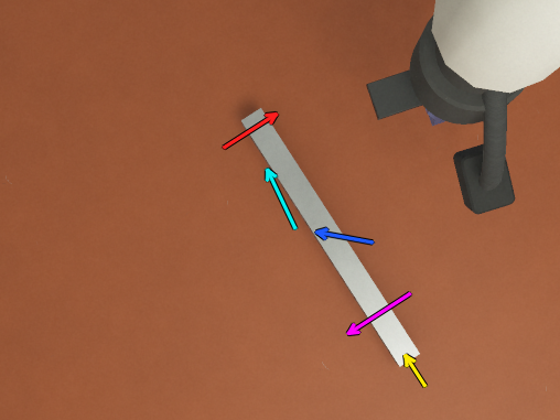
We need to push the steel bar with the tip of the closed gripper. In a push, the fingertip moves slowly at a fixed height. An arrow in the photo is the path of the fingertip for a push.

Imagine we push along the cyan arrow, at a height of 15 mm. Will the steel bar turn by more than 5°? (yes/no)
no
